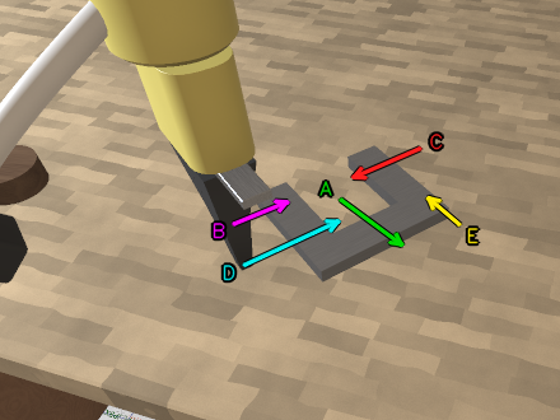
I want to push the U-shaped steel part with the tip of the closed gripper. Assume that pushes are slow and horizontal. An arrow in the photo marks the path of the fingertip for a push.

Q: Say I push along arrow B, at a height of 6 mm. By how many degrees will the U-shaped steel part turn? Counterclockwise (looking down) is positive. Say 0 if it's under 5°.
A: -9
